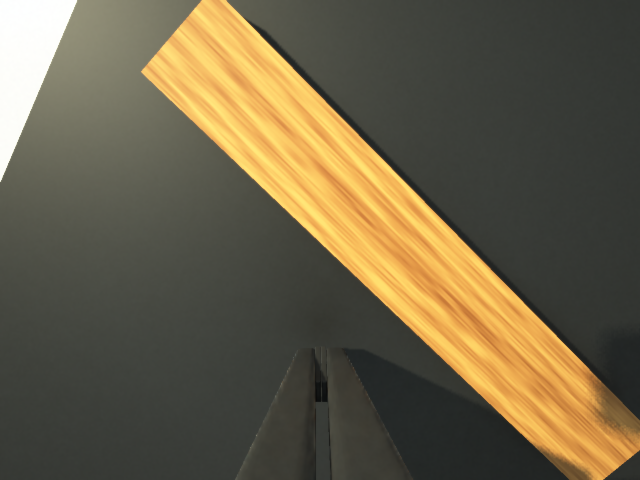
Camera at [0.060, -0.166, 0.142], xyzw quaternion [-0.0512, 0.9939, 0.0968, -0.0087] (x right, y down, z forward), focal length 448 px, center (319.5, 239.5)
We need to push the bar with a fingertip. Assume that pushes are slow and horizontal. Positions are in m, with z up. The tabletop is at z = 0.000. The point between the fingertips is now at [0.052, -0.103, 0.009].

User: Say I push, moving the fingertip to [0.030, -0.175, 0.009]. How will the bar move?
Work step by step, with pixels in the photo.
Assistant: The push goes from [320, 355] to [423, 131].
In the photo, it goes mostly up.
The center of mass is at [414, 263].
The push's line passes left of the center of mass.
Pushing up, left of the center of mass, turns it clockwise.
Answer: It slides, and turns clockwise by about 25° (seen from above).

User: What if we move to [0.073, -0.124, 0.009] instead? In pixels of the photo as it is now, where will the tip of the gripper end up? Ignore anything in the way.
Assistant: [260, 285]

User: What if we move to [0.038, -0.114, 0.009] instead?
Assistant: [371, 326]
